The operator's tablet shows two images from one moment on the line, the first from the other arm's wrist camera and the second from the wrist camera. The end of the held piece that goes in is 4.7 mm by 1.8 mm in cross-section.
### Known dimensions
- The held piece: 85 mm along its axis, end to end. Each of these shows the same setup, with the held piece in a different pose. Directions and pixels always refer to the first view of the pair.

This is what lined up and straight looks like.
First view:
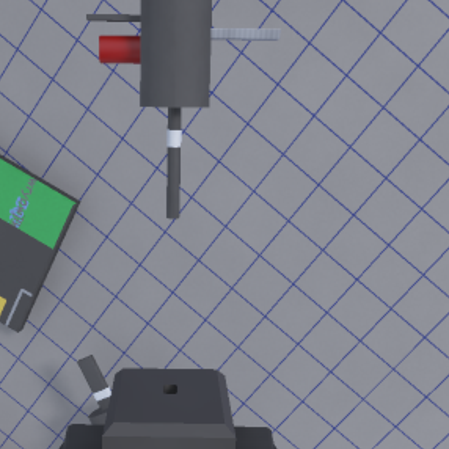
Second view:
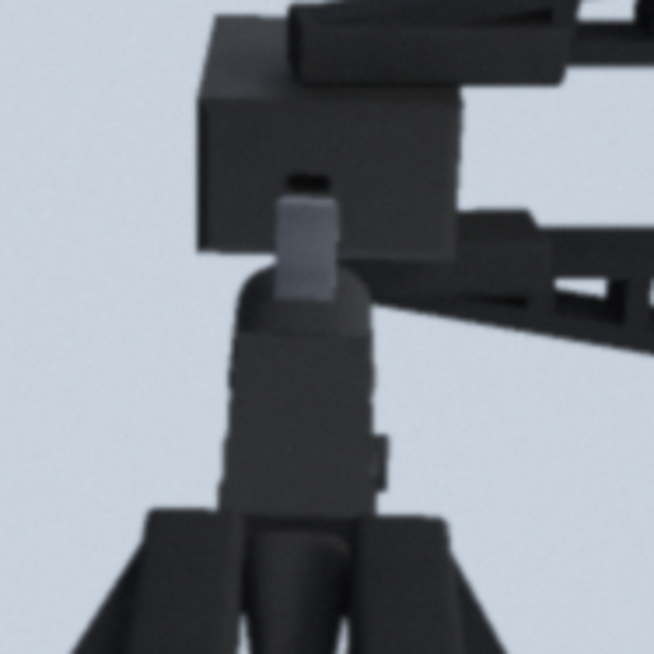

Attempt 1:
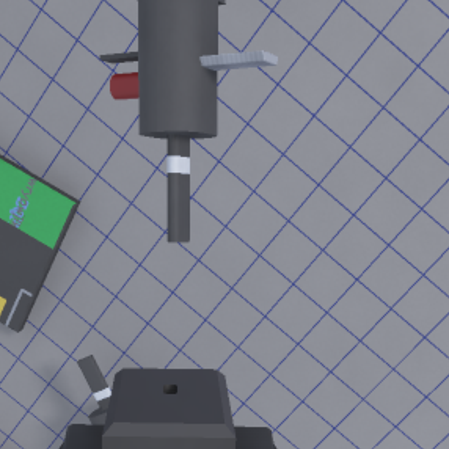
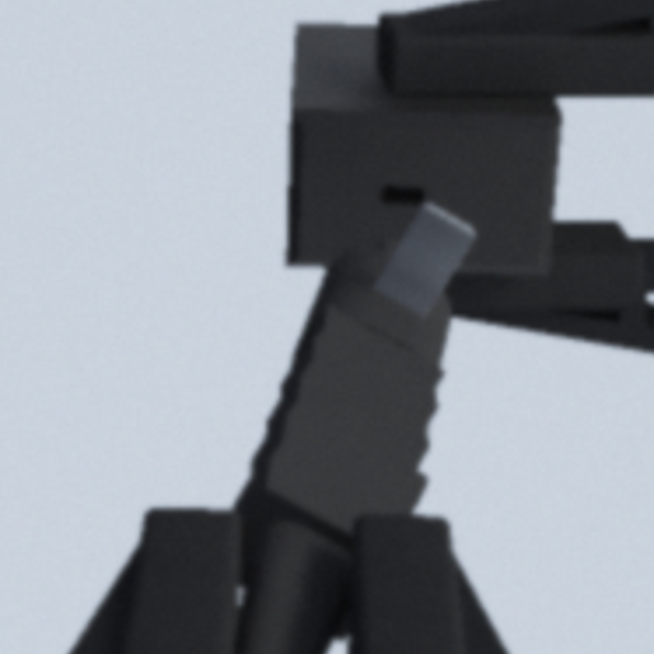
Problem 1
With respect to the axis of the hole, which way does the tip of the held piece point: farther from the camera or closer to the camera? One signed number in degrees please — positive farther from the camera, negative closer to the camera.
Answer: -8

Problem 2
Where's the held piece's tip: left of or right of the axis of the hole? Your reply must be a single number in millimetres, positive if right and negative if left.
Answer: +0.8

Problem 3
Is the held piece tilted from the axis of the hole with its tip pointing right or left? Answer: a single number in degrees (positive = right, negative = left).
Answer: +1

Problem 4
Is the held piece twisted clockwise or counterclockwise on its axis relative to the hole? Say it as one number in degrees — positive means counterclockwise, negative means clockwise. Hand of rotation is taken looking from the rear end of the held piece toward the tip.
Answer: -27

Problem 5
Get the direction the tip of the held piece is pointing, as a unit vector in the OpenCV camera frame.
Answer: [0.01, 0.97, 0.23]
